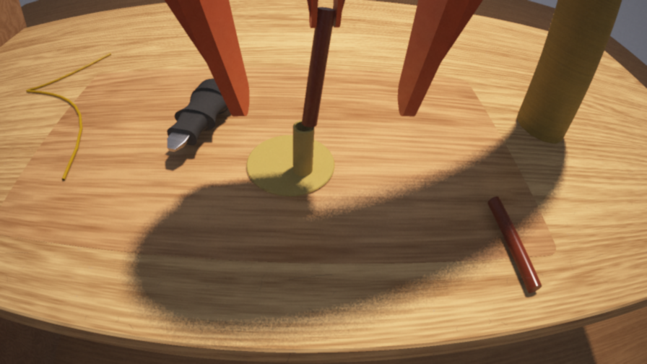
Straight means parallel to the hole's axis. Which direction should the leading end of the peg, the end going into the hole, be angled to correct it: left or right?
right
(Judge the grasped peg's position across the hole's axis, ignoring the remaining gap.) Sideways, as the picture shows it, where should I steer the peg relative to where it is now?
Further left
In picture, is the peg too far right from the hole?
Yes
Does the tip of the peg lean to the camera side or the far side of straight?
It leans to the camera side, by 9°.
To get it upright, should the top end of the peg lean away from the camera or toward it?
toward
